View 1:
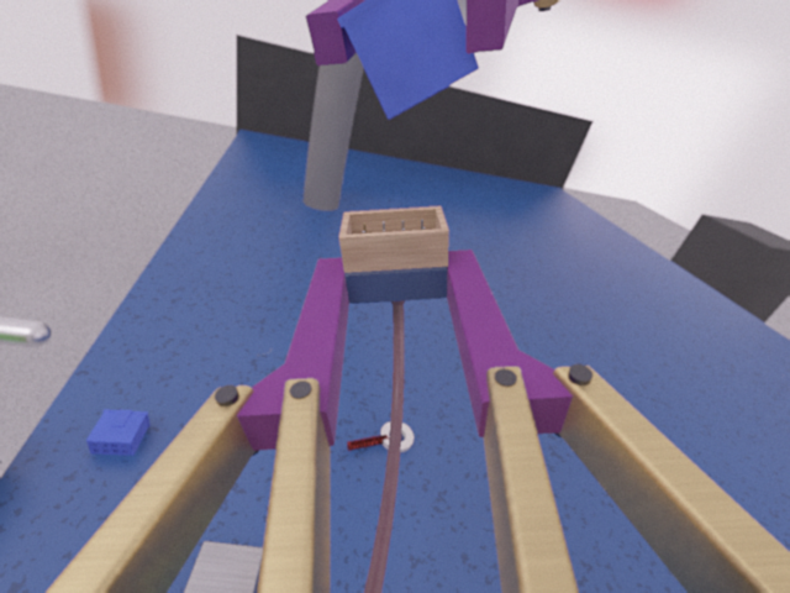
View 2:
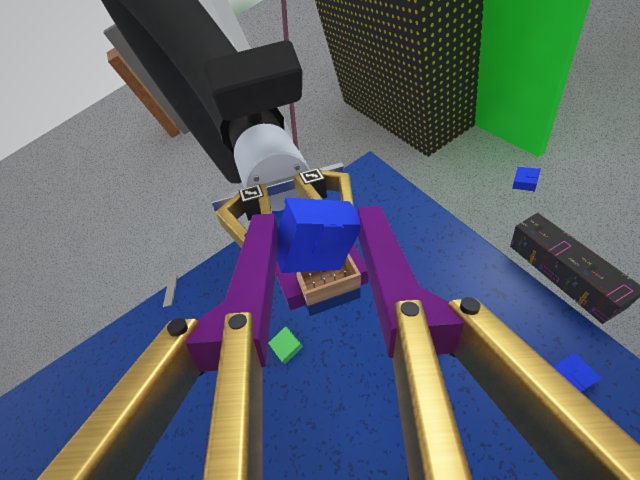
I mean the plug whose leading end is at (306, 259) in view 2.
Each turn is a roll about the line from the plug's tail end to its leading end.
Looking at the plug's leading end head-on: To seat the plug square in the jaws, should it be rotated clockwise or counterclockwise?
Counterclockwise
